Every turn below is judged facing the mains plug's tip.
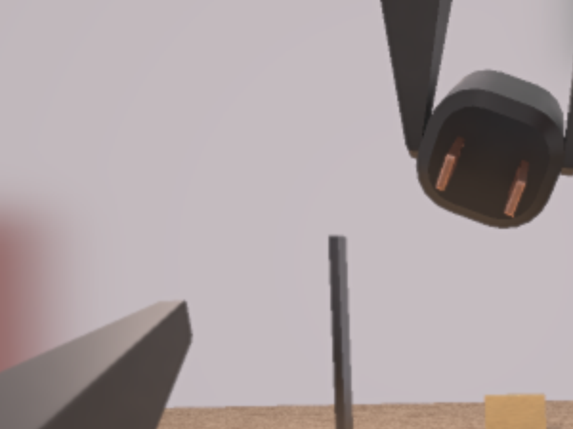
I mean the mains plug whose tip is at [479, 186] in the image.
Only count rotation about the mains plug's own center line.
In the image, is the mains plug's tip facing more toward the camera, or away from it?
toward
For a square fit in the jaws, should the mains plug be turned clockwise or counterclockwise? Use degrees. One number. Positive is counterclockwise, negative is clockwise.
+14
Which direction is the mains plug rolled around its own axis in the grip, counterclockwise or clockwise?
clockwise
